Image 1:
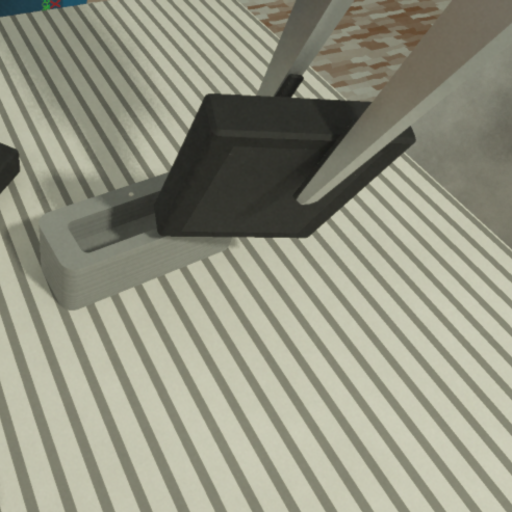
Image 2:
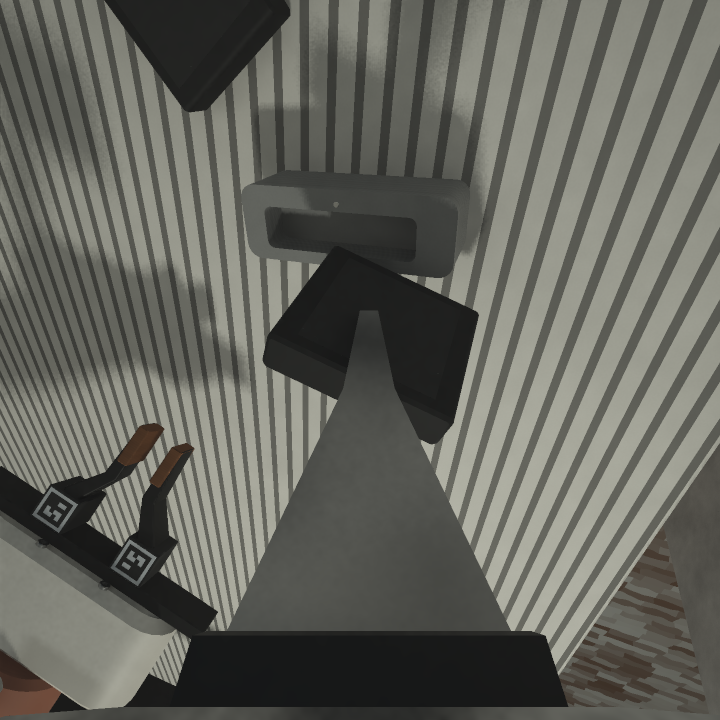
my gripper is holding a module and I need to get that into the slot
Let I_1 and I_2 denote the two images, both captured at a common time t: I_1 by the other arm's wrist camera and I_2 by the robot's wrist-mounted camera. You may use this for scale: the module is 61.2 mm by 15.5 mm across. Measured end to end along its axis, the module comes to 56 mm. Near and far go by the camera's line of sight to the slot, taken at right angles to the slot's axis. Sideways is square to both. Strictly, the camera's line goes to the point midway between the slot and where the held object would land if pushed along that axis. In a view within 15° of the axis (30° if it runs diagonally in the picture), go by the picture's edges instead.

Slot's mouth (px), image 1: (144, 213)
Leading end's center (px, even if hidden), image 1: (231, 221)
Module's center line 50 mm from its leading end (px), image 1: (301, 131)
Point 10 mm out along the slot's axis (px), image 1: (148, 196)
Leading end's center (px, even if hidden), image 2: (401, 291)
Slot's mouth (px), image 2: (337, 233)
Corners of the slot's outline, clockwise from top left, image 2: (263, 206), (417, 218), (415, 262), (268, 247)
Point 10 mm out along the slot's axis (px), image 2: (327, 241)
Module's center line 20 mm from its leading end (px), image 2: (386, 322)
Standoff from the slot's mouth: 3 mm
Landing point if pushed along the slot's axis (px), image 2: (403, 288)
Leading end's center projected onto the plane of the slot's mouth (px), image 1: (228, 226)
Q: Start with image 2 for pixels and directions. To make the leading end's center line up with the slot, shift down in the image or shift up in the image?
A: Up
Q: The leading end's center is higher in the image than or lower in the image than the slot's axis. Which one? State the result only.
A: Lower
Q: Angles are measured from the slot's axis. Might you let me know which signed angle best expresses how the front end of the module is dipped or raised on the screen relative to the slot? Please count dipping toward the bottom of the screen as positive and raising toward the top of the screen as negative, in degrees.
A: -9.8°
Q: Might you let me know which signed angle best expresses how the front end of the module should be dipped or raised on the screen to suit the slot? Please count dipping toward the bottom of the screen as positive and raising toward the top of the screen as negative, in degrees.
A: +9.8°
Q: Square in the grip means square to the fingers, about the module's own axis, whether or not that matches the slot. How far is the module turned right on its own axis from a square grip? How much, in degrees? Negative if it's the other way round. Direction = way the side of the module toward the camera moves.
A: +22.2
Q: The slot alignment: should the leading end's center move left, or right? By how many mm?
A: Left, 27 mm
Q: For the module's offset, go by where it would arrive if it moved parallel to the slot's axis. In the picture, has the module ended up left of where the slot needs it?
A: No
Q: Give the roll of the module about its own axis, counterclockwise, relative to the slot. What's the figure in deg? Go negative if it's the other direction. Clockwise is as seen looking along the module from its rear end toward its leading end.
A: -22.3
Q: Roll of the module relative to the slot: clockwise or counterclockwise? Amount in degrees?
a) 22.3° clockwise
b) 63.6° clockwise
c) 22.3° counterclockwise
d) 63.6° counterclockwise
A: a
